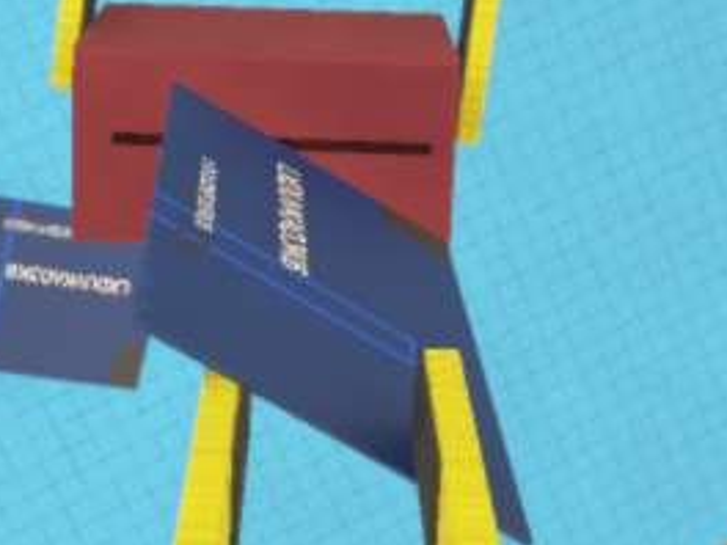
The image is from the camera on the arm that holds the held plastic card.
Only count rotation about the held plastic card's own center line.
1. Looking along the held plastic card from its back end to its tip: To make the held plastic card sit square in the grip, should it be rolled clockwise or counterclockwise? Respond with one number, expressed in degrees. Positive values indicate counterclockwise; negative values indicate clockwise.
31

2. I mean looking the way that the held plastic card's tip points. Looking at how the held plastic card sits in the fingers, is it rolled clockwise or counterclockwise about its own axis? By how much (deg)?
Clockwise, 31 degrees

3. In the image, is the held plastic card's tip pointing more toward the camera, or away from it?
Away
